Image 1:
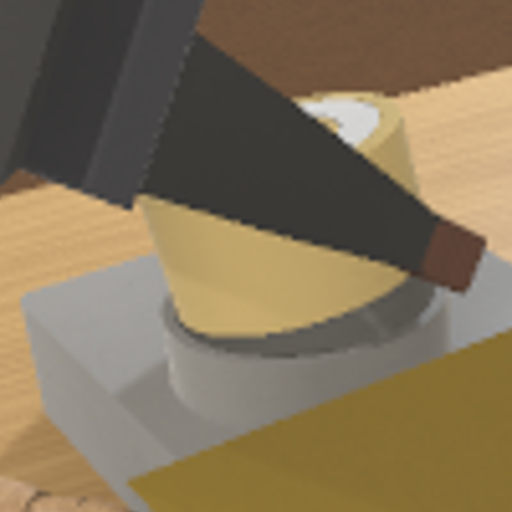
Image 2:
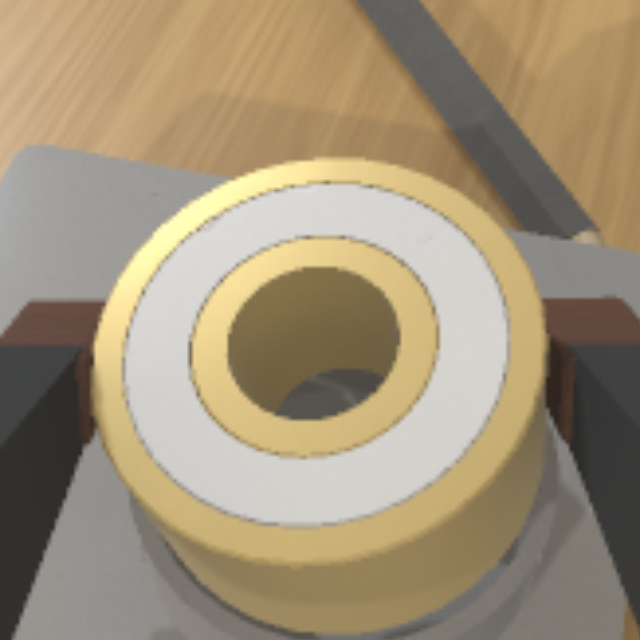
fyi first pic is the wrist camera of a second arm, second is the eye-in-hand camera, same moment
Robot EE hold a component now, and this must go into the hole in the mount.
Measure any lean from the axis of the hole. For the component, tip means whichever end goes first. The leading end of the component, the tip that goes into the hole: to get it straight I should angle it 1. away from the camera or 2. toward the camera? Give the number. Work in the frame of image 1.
1

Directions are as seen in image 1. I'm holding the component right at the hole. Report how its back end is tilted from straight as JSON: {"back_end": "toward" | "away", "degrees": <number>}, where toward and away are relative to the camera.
{"back_end": "away", "degrees": 3}

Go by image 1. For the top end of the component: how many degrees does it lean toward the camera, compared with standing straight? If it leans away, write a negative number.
-3°

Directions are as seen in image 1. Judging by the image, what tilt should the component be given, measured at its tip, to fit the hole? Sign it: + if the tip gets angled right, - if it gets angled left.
-10°

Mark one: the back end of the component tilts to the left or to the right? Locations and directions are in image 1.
left
